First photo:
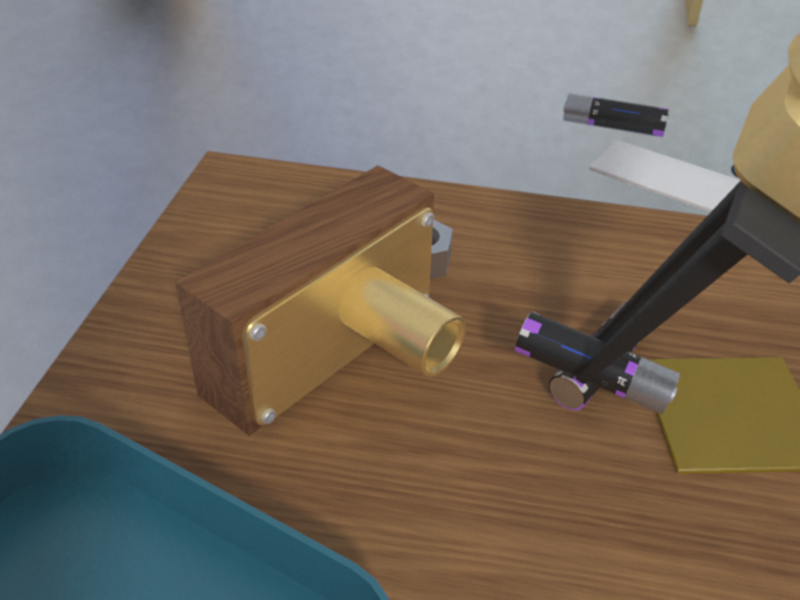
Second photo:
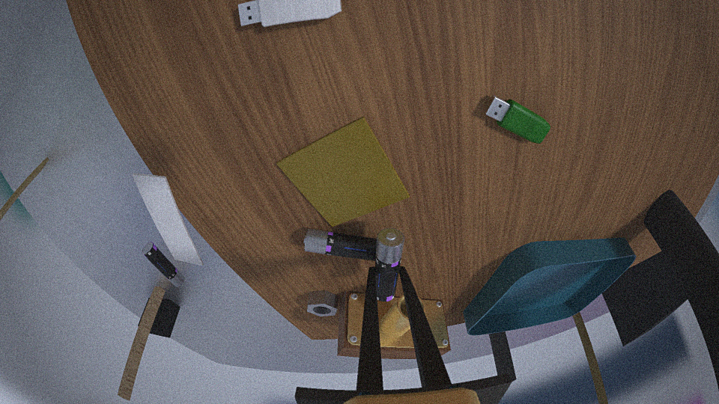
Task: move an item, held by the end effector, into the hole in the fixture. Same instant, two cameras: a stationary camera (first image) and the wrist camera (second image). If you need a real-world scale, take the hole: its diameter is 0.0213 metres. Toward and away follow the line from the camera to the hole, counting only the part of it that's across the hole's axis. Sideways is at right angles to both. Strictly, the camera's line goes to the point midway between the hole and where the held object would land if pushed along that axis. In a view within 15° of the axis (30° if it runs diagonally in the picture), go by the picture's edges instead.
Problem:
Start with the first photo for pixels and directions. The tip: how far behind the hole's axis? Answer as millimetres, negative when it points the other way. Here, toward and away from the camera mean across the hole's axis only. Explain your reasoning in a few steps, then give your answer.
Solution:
The first photo: tip at (523, 331), hole at (444, 347)
The second photo: tip at (384, 292), hole at (411, 306)
Let g be the gap along the axis, d the offset away from the first photo's camera, and s the offset downward in the first photo
s ≈ -22.2 mm
In the first photo it looks 24.7 mm out along the axis: 0.9 g + 0.43 d + 0.01 s = 24.7
In the second photo it looks -24.7 mm across the axis (right is positive): -1.0 d + 0.07 s = -24.7
Solving: g = 16.6 mm, d = 23.1 mm
Answer: 23.1
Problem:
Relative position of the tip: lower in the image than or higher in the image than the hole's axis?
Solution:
higher
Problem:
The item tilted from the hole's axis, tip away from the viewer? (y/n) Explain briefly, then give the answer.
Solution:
If it were straight, the item would be seen about 69° from end-on
It's seen about 83° from end-on
Its back end leans 83 - 69 = 14° away from the viewer, so its tip points toward the viewer
Answer: no
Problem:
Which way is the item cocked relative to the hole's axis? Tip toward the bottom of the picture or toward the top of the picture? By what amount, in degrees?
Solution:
down, 7°
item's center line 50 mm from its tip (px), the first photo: (635, 379)
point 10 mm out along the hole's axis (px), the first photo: (464, 358)
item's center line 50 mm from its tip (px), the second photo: (389, 252)
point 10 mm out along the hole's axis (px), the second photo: (416, 301)
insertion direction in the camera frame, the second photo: [-0.26, 0.73, 0.63]
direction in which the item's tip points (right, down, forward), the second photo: [-0.01, 0.82, 0.58]
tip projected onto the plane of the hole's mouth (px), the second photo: (377, 301)
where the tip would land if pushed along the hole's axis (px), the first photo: (491, 313)
